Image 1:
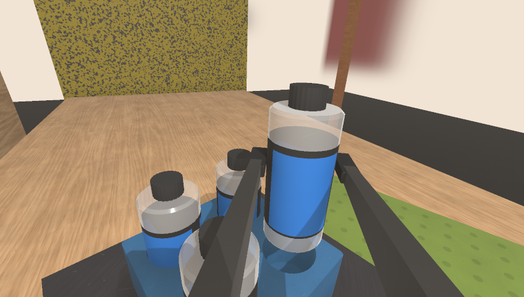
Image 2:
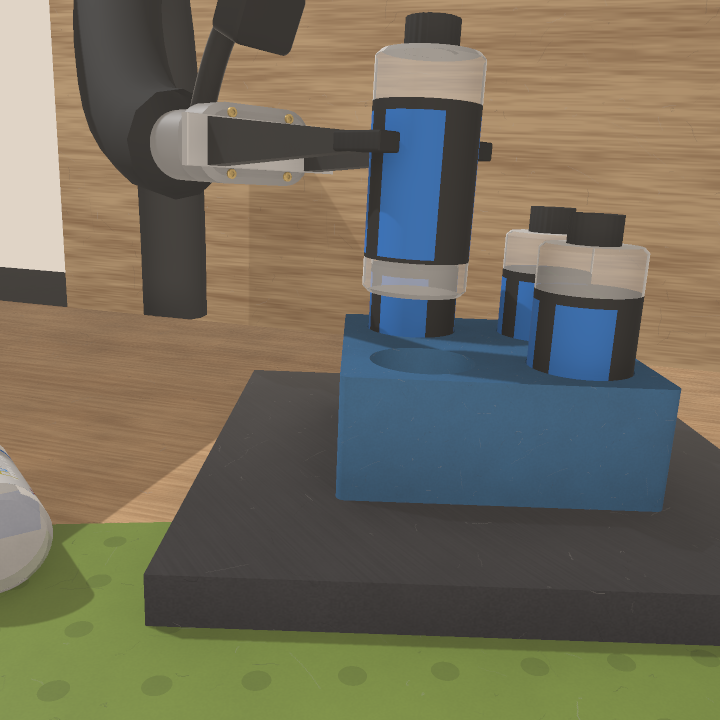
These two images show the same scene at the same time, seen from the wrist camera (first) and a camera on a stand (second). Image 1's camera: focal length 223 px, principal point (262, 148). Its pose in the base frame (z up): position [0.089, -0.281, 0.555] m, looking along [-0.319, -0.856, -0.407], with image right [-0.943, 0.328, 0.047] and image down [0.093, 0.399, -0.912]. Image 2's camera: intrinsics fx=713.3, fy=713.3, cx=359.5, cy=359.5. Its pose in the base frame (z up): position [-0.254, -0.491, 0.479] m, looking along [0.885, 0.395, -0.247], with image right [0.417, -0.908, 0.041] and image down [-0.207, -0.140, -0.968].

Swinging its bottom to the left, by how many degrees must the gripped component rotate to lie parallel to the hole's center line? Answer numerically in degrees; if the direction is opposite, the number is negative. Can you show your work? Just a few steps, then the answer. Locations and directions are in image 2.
Bottom at (413, 292)
50 mm back along its center line: (422, 166)
If it were straight, that would be at (421, 166)
The difference has a component of 1.7 px to the right
At about 2.54 px/mm, that's 1.7 / 2.54 = 0.7 mm
Its upper end leans asin(0.7 / 50) = 1° that way, so its bottom points to the left
Answer: -1
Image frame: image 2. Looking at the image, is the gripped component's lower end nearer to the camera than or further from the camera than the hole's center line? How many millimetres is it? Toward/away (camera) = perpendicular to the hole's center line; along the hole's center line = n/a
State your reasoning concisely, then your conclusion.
Image 2: bottom at (413, 292), hole at (422, 360)
Image 1: bottom at (292, 230), hole at (288, 249)
Let g be the gap along the axis, d the offset away from image 2's camera, and s the offset to the right in image 2
s ≈ -5.4 mm
In image 2 it looks 27.8 mm out along the axis: 0.97 g + 0.24 d = 27.8
In image 1 it looks 12.6 mm out along the axis: 0.68 g - 0.57 d + 0.46 s = 12.6
Solving: g = 27.2 mm, d = 6.0 mm
Answer: further, 6.0 mm
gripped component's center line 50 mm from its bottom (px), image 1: (299, 171)
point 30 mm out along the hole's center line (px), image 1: (292, 220)
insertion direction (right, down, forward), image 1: [-0.05, 0.91, 0.41]
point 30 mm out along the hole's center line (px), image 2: (427, 288)
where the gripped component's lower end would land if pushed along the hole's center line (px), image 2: (409, 356)
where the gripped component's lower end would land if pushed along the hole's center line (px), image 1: (288, 257)
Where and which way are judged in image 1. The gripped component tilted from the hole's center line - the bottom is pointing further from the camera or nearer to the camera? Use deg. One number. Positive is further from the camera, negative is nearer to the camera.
0
